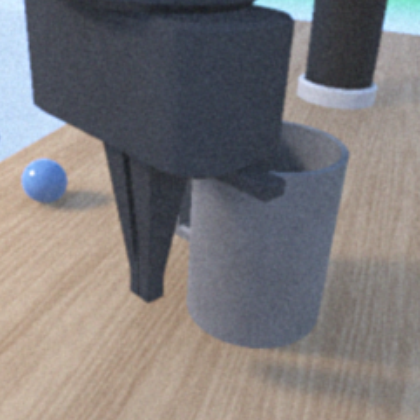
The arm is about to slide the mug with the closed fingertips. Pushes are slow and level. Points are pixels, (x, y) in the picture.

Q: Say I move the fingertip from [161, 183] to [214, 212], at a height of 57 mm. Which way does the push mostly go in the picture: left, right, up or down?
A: right

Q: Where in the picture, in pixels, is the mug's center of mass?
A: [250, 235]

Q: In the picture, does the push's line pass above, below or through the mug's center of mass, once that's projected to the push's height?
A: Below it

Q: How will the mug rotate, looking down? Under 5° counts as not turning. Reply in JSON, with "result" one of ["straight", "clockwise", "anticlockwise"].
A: {"result": "anticlockwise"}
